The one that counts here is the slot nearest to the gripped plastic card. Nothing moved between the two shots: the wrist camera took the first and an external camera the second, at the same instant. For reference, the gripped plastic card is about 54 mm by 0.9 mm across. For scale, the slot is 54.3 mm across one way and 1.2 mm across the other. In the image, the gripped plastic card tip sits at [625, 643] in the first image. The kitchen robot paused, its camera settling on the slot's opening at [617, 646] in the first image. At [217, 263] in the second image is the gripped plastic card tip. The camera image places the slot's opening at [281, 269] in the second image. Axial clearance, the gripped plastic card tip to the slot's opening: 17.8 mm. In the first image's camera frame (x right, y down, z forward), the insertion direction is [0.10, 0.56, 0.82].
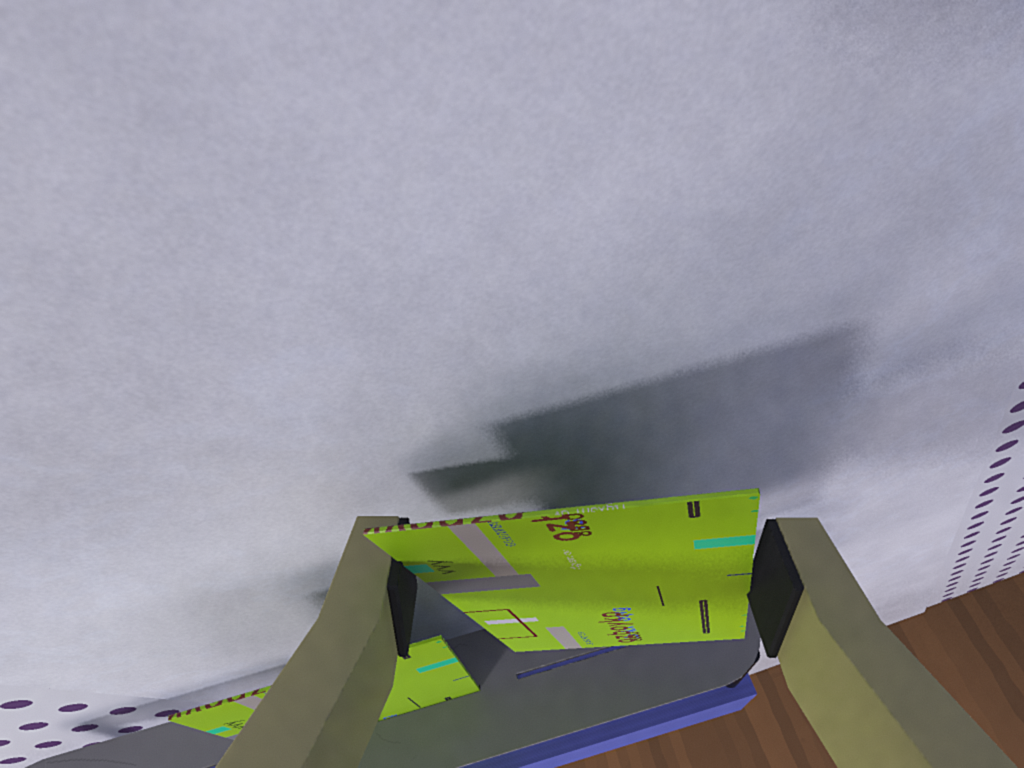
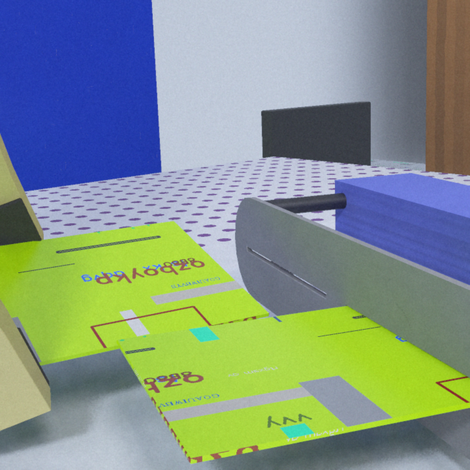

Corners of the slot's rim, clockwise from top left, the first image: [520, 672], [710, 615], [712, 620], [521, 677]
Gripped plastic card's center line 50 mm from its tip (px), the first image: [591, 585]
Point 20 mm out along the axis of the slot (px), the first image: [619, 625]
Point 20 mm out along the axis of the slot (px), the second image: [209, 278]
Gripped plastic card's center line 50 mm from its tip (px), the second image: [24, 297]
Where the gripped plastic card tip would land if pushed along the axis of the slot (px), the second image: [280, 255]
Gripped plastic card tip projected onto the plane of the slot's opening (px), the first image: [623, 660]

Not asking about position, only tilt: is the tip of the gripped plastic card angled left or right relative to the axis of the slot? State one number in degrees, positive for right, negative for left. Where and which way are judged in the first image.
9

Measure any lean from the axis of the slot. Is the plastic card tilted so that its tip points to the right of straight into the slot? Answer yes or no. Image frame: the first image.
yes

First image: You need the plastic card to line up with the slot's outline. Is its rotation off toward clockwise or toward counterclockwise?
It's off toward clockwise.

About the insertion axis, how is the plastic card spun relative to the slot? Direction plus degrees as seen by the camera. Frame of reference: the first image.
CW 15°

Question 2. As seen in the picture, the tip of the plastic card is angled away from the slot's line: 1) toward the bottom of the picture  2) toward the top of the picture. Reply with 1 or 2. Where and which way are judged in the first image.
2

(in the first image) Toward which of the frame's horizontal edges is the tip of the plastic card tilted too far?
Toward the top edge

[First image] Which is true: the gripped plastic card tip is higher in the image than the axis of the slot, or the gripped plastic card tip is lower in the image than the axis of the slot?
Lower

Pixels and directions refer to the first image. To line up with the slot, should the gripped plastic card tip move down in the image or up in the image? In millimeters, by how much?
Up, 3.6 mm

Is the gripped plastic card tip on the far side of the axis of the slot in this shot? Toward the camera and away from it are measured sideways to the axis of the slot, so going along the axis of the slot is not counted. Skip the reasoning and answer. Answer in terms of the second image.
No

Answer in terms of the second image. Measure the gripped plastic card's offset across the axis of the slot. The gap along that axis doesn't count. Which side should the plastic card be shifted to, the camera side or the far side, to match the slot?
The far side, 0.7 mm.
